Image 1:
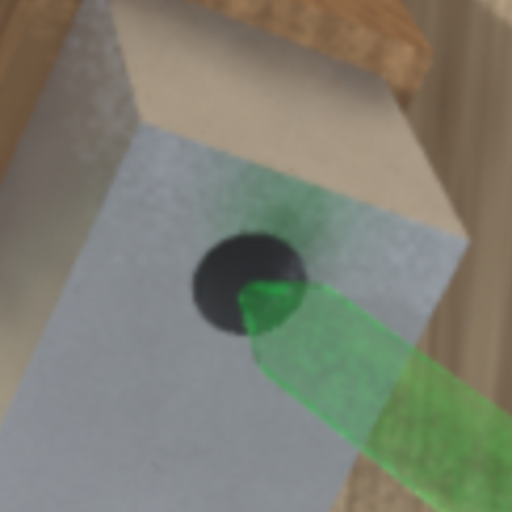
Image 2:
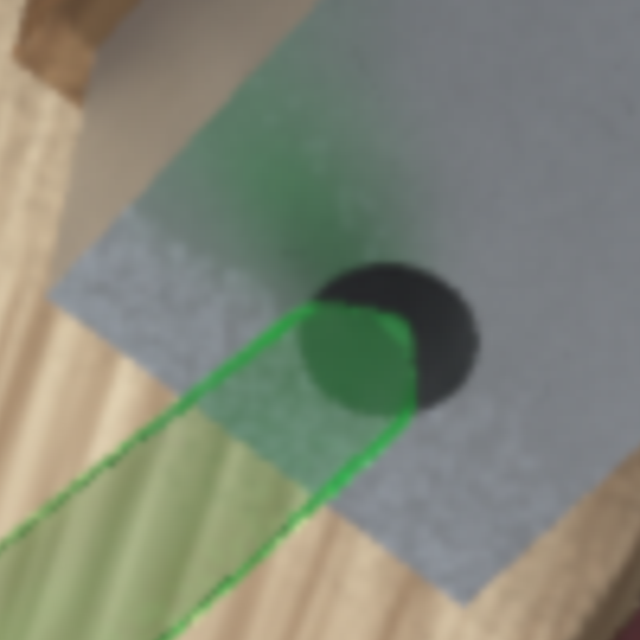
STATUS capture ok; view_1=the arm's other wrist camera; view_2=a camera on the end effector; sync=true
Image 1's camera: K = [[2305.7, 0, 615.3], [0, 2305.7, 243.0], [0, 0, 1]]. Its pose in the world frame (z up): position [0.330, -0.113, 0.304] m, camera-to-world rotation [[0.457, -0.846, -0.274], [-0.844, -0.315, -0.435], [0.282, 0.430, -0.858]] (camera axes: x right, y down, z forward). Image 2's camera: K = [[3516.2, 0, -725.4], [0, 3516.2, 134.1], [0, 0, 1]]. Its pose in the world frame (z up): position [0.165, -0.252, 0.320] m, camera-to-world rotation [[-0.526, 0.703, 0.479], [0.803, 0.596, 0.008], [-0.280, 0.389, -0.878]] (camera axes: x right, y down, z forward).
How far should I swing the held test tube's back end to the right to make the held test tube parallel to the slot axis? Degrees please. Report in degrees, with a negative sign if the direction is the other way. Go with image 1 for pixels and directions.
-21
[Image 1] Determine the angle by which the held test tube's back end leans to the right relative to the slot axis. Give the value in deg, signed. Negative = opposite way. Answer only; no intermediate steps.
21
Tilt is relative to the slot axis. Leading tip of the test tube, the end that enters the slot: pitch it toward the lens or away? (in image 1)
Away
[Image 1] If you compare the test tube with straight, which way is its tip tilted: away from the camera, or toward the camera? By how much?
Toward the camera, 6 degrees
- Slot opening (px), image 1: [250, 284]
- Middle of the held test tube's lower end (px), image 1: [251, 295]
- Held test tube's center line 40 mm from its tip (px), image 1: [484, 472]
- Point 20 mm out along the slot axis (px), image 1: [282, 381]
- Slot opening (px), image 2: [388, 340]
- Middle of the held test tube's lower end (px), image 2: [392, 333]
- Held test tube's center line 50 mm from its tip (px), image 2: [51, 620]
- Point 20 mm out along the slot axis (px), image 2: [387, 484]
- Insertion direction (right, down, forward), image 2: [0.28, -0.39, 0.88]
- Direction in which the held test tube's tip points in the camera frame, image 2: [0.61, -0.28, 0.74]
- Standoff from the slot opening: 0.6 mm
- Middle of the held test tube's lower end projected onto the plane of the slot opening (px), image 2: [392, 328]
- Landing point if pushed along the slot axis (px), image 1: [250, 292]
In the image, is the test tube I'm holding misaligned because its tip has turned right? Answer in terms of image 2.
Yes
